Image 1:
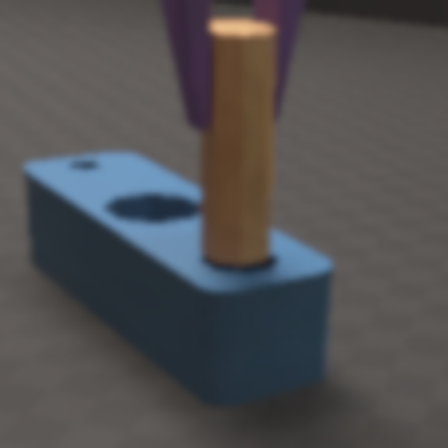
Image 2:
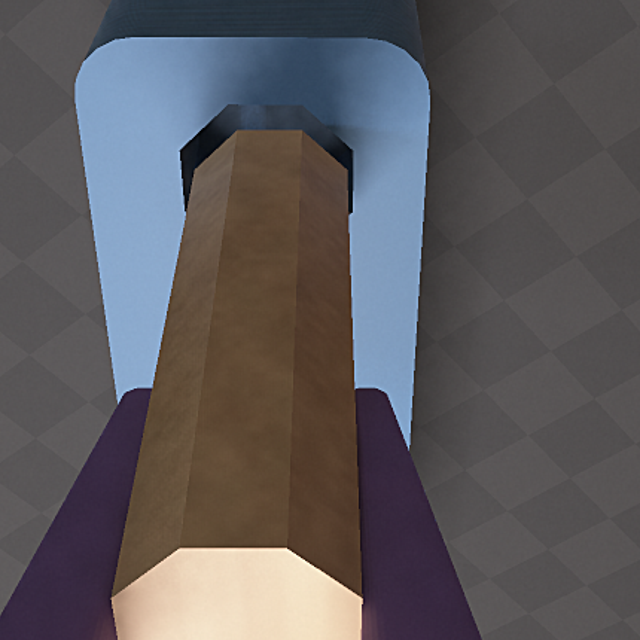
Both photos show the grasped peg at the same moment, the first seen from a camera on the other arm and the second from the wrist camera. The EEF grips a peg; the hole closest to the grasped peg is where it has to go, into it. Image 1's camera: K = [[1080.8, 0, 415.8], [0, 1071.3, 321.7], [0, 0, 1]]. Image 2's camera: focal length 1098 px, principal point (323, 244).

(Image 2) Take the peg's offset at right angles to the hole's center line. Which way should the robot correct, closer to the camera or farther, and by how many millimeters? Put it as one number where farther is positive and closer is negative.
-0.9 mm
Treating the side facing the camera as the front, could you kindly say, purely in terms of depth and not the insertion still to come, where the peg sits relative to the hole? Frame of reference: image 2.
Behind it
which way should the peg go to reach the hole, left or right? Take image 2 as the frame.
left
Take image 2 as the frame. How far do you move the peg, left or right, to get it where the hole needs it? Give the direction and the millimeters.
0.8 mm left
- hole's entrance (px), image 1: (239, 259)
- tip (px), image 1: (236, 251)
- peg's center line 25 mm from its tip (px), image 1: (236, 175)
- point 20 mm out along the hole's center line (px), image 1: (240, 198)
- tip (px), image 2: (271, 196)
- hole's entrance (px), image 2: (267, 181)
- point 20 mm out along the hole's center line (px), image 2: (258, 266)
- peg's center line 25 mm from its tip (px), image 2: (263, 308)
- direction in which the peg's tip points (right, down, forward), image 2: [0.00, -0.56, 0.83]
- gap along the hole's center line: 2.4 mm
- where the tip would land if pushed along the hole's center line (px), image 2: (272, 187)
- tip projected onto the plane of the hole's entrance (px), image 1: (236, 258)
